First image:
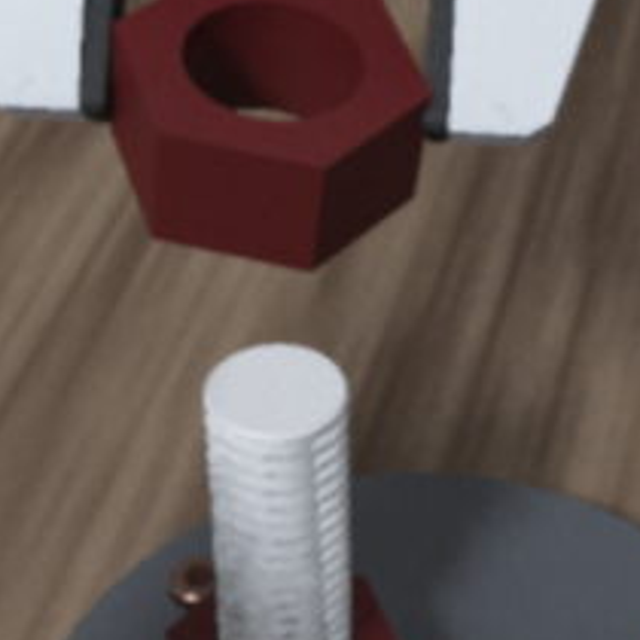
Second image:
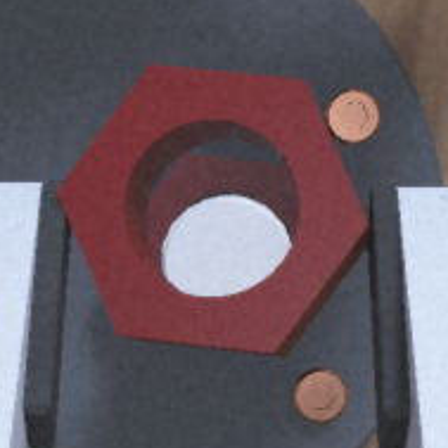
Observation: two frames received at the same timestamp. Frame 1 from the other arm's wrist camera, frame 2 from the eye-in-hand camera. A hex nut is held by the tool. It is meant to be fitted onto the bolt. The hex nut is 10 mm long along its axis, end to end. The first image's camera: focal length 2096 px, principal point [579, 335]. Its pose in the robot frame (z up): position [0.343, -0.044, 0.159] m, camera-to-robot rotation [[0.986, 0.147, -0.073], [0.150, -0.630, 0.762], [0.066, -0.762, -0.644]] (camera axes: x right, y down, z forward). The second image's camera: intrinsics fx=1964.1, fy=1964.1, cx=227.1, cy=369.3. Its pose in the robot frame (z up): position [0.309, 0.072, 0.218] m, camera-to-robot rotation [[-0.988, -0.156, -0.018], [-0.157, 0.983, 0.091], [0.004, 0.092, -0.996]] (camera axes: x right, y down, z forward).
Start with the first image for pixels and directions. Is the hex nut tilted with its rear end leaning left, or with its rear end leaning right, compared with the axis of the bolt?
Right
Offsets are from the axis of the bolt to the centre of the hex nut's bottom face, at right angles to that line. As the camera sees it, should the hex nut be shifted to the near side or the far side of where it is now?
the far side
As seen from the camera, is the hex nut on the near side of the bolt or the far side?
near
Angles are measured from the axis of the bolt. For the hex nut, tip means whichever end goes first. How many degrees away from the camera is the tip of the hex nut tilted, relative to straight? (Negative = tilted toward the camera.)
8°
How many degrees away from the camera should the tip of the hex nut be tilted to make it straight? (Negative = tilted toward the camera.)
-8°
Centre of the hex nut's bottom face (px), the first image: [262, 167]
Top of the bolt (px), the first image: [276, 388]
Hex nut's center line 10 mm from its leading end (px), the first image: [273, 61]
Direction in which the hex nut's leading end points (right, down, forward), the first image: [-0.18, 0.67, 0.72]
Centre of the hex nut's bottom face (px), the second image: [227, 222]
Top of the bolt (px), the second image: [227, 263]
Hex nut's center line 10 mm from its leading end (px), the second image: [211, 208]
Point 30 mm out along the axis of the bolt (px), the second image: [229, 279]
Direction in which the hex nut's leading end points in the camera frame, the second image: [0.11, 0.02, 0.99]
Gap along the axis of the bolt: 24.9 mm
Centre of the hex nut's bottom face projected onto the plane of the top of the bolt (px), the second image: [226, 217]
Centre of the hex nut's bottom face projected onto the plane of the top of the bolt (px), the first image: [272, 422]
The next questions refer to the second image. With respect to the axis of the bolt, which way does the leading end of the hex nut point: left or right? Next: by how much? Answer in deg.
7 degrees right
